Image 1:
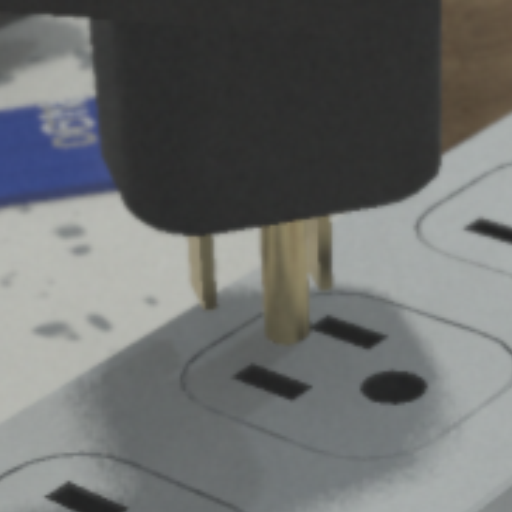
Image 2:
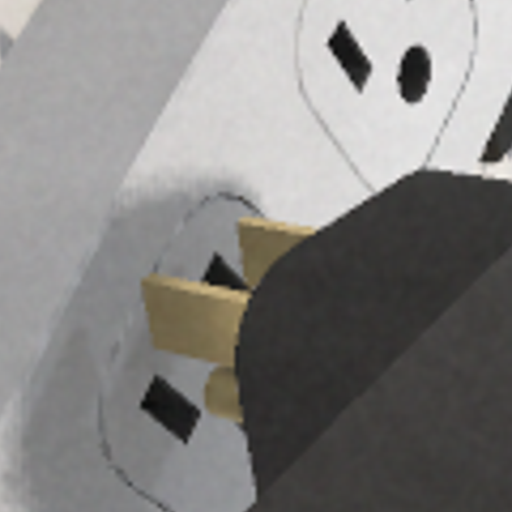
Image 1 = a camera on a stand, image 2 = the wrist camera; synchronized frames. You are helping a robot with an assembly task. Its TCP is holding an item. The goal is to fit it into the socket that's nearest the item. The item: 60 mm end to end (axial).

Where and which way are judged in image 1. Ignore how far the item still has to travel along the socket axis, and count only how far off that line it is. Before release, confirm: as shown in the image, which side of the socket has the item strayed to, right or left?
Left

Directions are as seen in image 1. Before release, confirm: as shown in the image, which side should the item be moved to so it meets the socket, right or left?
Right

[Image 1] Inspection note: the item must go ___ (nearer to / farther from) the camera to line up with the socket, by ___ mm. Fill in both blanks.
Nearer to, 6.4 mm

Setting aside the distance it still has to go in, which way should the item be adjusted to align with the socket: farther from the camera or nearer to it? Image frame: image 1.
Nearer

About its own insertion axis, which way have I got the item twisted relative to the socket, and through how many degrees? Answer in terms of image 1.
Clockwise, through 36 degrees.

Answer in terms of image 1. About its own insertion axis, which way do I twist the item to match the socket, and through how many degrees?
Counterclockwise, through 36 degrees.
